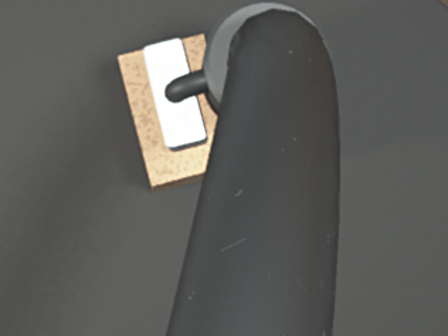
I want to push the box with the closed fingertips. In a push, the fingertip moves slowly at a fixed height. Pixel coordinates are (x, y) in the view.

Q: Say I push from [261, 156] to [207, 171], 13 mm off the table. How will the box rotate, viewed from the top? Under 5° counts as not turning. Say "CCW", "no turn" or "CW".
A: CW
